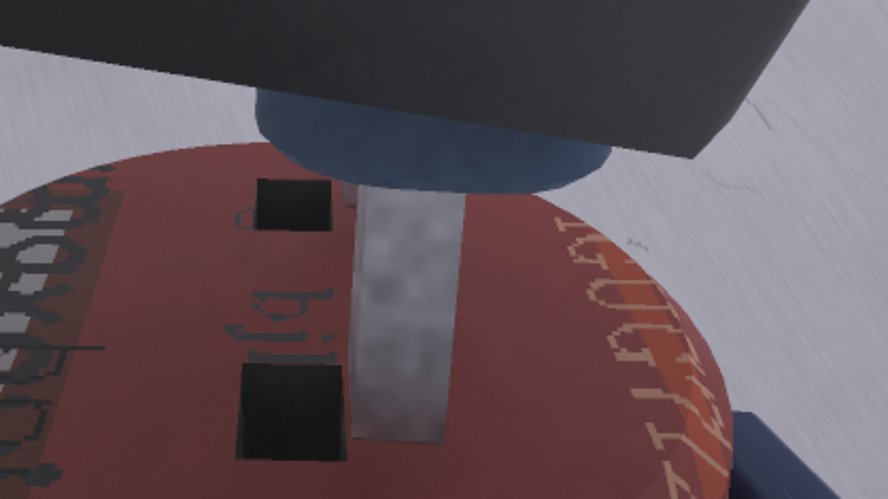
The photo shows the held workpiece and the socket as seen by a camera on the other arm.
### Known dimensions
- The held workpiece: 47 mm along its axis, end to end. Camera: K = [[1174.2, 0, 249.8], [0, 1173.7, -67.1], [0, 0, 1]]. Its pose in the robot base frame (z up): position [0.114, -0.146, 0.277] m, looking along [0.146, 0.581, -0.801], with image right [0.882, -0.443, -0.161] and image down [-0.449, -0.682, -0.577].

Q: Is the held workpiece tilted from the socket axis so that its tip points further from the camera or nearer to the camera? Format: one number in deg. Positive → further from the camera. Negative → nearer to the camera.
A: 0

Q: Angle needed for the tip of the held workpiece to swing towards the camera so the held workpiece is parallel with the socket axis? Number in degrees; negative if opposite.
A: 0

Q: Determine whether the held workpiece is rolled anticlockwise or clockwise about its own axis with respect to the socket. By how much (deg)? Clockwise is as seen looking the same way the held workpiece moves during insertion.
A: Clockwise, 1°

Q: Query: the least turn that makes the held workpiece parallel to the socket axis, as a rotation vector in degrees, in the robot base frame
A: [-1, -2, 1]
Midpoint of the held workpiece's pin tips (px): (380,280)

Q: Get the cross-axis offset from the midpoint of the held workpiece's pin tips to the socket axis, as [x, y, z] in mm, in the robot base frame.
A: [-3.3, 4.7, -1.5]

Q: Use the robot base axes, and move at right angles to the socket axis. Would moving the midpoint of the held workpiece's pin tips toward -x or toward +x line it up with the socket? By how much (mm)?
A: -x, 3.3 mm
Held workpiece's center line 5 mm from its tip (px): (386,197)
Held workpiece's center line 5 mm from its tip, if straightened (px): (382,197)

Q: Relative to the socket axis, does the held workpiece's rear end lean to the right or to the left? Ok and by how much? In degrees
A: Right, 2°
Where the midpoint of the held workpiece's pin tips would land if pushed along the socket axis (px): (379,324)
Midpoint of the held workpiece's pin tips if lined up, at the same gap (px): (292,248)

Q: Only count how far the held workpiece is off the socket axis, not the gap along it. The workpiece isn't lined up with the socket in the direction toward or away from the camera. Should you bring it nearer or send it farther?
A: Farther

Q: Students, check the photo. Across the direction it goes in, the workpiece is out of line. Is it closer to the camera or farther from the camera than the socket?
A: Closer
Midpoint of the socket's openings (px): (292,290)
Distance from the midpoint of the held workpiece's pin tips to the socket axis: 5.9 mm
